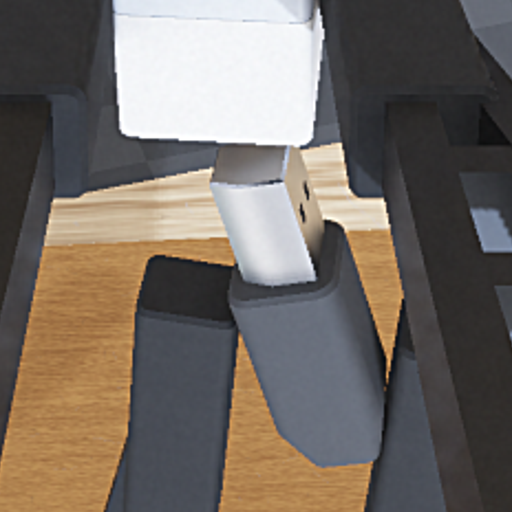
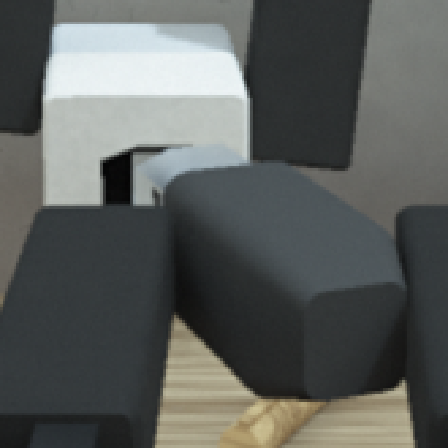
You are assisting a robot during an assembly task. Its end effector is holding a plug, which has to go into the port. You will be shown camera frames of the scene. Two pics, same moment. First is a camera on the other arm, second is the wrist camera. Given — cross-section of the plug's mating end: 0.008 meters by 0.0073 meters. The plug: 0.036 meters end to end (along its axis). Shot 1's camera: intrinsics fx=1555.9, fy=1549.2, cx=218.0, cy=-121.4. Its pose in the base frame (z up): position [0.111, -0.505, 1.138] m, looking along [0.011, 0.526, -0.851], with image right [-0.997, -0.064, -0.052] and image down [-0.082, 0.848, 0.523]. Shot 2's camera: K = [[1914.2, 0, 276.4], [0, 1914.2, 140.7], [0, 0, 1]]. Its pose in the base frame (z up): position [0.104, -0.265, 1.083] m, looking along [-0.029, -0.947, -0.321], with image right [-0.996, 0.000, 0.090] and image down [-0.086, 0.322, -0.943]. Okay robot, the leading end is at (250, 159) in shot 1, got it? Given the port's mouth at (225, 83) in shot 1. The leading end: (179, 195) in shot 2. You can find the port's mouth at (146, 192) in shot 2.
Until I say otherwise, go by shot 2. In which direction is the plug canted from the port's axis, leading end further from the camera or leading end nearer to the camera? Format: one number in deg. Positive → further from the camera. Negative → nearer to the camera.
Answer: 0
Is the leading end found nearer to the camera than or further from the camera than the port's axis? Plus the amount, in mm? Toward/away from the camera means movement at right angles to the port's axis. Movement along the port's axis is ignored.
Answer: Nearer, 2 mm
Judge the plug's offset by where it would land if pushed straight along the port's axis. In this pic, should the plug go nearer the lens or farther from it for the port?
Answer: Farther
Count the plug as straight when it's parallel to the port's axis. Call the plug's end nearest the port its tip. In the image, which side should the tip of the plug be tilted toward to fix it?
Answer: Right
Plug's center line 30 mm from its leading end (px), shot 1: (333, 397)
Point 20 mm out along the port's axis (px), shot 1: (230, 248)
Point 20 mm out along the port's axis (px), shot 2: (154, 277)
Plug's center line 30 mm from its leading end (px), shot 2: (323, 314)
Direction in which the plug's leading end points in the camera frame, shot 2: [-0.36, -0.23, 0.90]
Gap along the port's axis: 7 mm
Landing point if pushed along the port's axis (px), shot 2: (175, 169)
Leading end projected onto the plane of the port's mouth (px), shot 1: (249, 98)
